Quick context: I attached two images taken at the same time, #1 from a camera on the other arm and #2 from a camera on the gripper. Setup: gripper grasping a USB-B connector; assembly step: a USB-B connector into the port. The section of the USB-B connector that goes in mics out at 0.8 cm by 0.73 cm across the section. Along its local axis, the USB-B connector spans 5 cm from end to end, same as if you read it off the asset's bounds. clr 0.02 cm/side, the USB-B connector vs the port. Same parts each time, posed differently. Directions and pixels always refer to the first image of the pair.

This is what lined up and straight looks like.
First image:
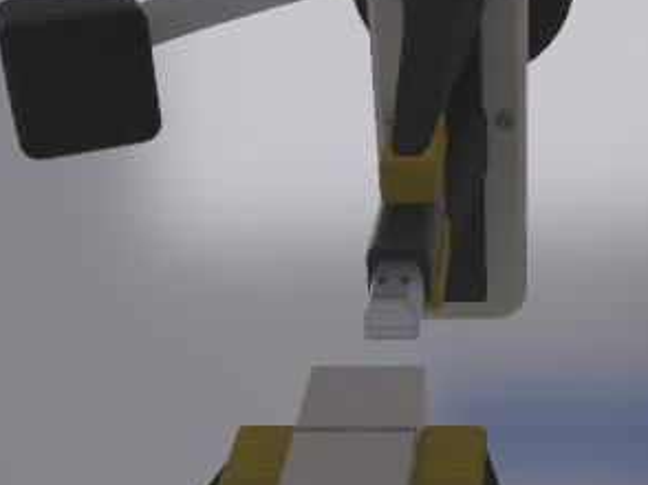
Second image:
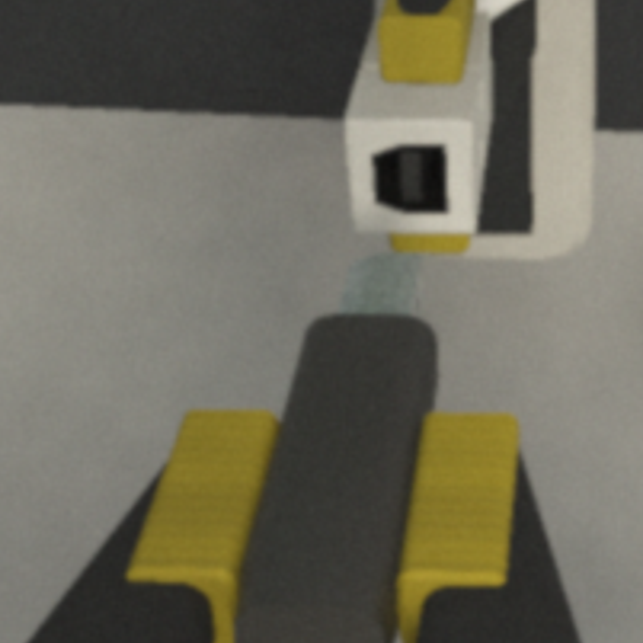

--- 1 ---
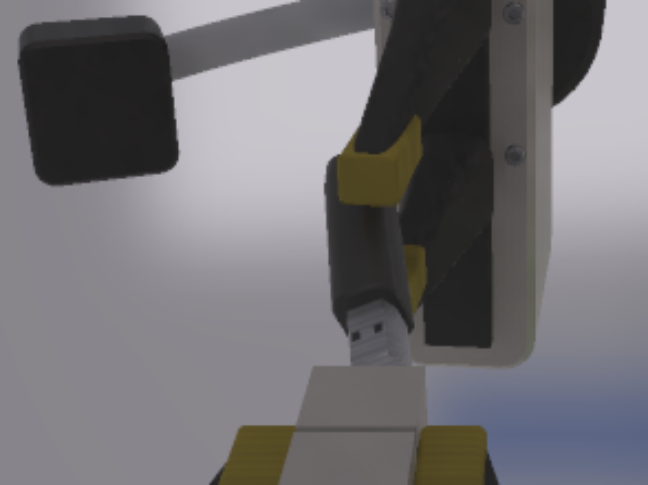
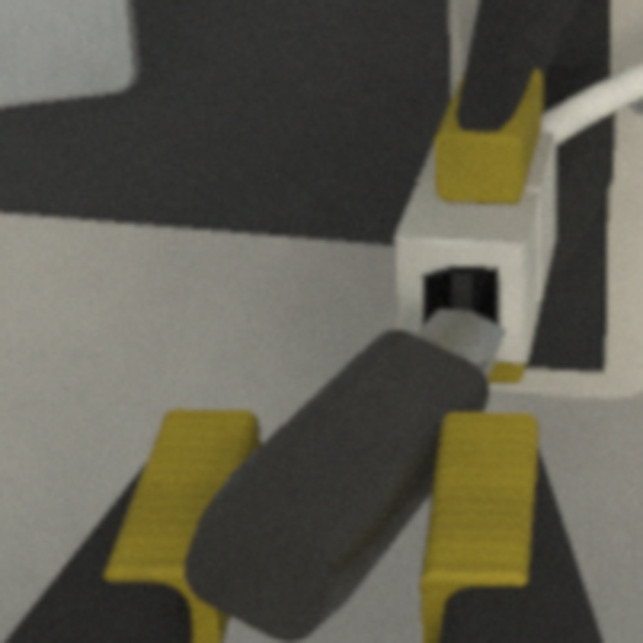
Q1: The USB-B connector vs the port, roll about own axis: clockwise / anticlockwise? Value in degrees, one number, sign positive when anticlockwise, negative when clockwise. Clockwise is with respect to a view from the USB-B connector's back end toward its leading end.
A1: -19.1
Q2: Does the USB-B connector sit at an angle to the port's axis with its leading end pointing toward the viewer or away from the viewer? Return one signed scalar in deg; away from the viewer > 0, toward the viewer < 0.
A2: +6.8
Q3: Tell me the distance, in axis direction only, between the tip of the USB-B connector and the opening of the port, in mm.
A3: 9

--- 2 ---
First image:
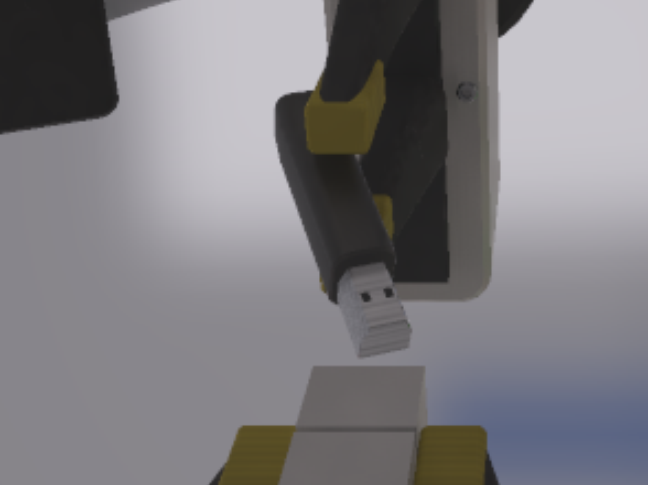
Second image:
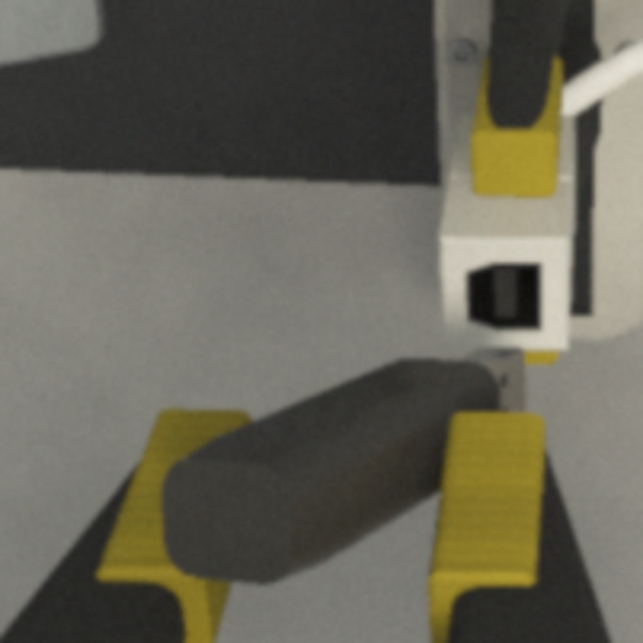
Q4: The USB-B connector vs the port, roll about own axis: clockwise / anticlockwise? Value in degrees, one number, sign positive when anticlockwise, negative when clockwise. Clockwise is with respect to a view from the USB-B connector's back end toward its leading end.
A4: +6.8
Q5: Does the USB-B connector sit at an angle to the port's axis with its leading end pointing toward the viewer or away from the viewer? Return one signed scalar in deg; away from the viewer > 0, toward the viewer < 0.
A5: +16.6
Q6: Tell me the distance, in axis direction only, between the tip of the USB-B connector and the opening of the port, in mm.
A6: 16
